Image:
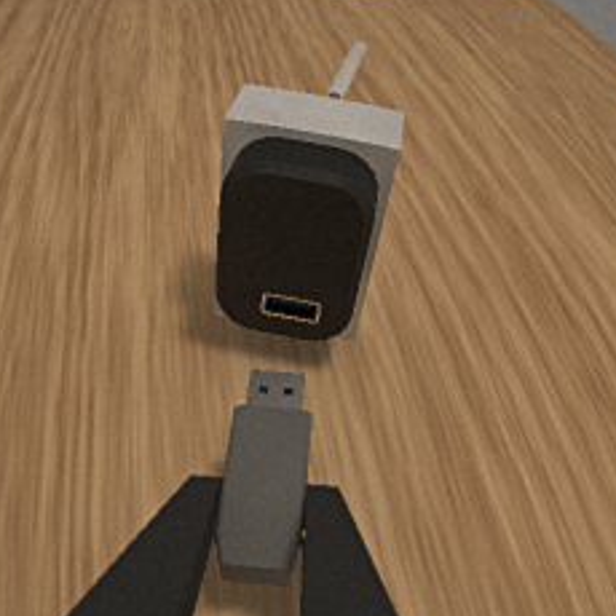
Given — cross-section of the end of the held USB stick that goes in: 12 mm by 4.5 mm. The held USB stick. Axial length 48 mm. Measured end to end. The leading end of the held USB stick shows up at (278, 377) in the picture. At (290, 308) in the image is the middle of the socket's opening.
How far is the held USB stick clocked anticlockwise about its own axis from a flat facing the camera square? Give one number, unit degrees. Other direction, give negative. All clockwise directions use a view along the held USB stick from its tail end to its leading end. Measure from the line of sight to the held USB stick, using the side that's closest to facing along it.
3
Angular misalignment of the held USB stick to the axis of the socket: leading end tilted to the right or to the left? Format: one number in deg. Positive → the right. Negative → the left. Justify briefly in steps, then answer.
Leading end at (278, 377)
30 mm back along its center line: (264, 492)
If it were straight, that would be at (250, 488)
The difference has a component of 14.7 px to the right
At about 5.12 px/mm, that's 14.7 / 5.12 = 2.9 mm
Its tail end leans asin(2.9 / 30) = 6° that way, so its leading end points to the left
Answer: -6
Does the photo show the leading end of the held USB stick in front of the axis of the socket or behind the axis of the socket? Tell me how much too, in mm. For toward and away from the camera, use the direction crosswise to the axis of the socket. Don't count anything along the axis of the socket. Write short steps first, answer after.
Leading end at (278, 377), socket at (290, 308)
Gap along the axis ≈ 21.4 mm
Pushed straight in, it lands at (294, 314)
Its miss has a component of 5.6 px away from the viewer
Scale that way ≈ 3.08 px/mm
Offset = 5.6 / 3.08 = 1.8 mm
Answer: Behind, 1.8 mm
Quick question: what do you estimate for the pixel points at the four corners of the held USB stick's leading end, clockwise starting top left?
(251, 368), (305, 373), (304, 386), (251, 382)
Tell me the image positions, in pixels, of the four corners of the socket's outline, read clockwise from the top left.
(265, 294), (318, 305), (315, 321), (263, 311)
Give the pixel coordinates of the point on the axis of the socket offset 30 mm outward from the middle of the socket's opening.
(266, 399)
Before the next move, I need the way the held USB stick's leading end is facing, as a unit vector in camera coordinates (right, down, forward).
[0.08, -0.83, 0.55]
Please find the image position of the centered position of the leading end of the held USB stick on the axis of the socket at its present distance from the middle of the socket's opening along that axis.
(274, 371)
